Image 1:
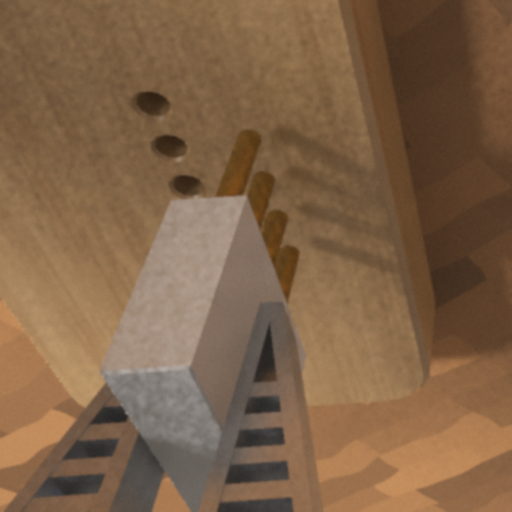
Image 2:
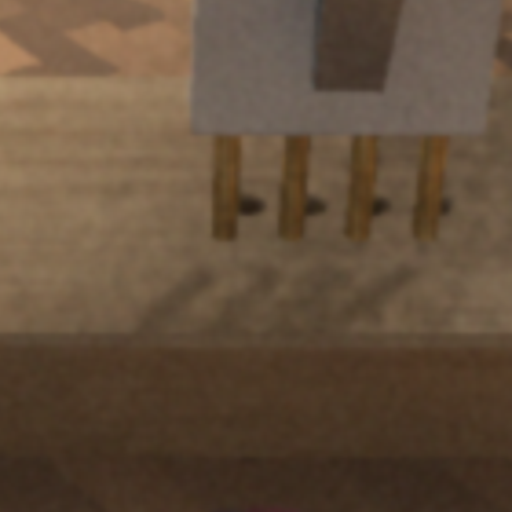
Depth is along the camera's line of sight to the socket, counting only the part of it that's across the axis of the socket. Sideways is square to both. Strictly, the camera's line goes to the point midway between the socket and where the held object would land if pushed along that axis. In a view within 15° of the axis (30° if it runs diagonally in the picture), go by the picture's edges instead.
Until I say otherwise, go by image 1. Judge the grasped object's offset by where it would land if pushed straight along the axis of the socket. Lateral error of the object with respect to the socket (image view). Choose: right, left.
Right
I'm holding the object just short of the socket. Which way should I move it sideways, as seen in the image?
Left.
